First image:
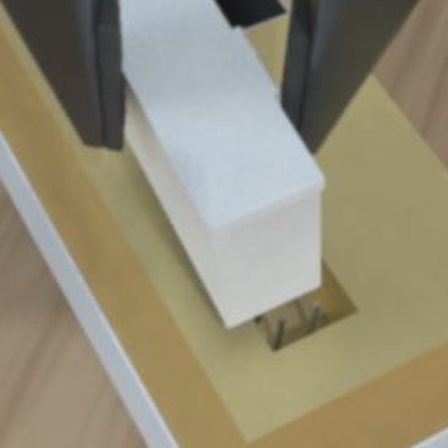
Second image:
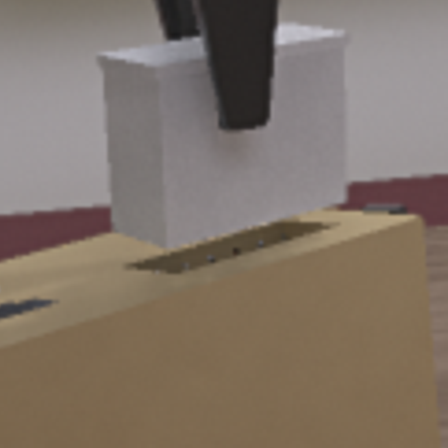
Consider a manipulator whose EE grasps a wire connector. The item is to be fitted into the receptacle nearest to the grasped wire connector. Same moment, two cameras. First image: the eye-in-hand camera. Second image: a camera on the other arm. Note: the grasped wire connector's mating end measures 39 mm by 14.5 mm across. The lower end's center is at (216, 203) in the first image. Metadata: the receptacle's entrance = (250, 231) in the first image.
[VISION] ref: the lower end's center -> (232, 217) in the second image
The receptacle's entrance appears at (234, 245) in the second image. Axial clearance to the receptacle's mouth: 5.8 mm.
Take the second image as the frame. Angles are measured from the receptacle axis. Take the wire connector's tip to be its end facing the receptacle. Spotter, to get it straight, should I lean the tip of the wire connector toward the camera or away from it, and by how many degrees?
Toward the camera, 5.7°
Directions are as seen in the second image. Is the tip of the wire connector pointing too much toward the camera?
No
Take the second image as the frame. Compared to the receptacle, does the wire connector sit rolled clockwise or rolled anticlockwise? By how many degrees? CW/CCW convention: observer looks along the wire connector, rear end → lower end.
3.6° clockwise
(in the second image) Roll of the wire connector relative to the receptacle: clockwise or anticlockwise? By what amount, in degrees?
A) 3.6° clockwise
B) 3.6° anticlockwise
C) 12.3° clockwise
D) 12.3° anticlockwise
A
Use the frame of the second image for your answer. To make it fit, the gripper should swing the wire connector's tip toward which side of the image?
Right
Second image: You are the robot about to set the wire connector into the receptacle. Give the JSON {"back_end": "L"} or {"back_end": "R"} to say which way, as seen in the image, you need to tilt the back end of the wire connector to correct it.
{"back_end": "L"}
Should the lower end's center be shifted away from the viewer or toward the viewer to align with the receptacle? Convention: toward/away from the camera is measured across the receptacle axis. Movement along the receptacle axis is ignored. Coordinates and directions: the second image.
Away
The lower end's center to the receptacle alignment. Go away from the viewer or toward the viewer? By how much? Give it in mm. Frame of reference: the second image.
6 mm away
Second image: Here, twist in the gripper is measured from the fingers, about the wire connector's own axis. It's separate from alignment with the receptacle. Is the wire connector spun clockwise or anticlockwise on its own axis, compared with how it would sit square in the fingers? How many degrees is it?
26.4° anticlockwise
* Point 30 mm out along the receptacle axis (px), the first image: (263, 105)
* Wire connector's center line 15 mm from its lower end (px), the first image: (206, 146)
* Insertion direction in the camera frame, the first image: [-0.06, 0.51, 0.86]
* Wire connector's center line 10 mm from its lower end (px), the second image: (230, 159)
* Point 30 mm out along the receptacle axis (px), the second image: (214, 69)
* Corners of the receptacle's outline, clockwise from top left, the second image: (119, 267), (283, 219), (342, 224), (177, 274)
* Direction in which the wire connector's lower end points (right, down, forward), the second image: [0.02, 0.93, 0.36]
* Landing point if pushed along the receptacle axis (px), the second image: (236, 251)
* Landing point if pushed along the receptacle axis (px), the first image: (214, 225)
